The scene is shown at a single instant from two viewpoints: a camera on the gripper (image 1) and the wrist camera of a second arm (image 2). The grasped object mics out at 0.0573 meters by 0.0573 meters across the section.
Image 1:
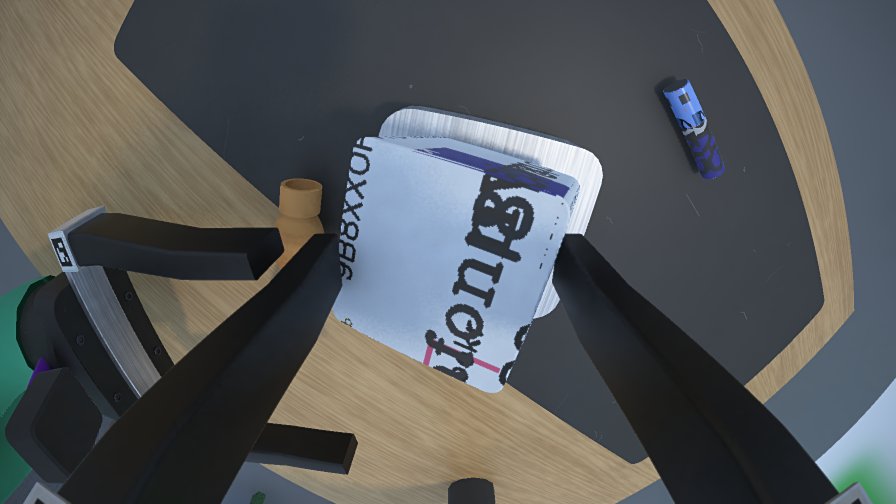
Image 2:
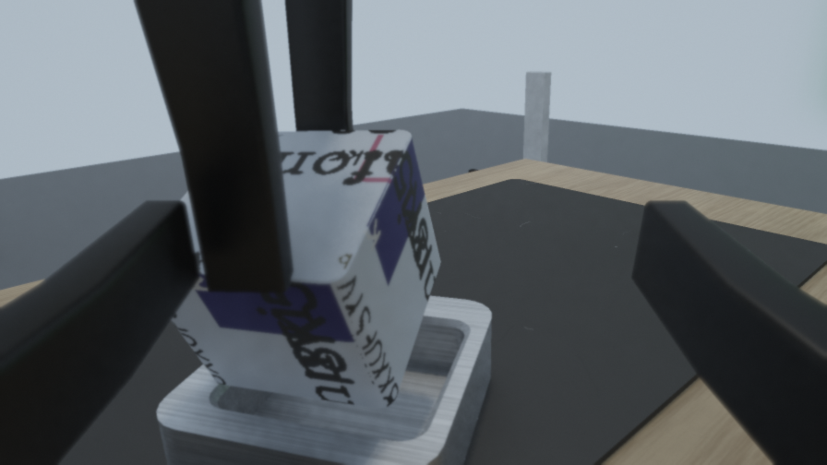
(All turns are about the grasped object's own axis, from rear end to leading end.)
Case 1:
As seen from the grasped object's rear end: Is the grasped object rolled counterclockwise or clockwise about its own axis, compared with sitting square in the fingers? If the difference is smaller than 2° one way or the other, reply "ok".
clockwise

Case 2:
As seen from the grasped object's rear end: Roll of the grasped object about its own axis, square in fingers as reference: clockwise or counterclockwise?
clockwise

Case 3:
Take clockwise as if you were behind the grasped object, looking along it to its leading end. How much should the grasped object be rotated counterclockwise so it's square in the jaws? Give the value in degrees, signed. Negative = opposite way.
14

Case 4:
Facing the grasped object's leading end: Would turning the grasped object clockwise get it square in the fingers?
yes
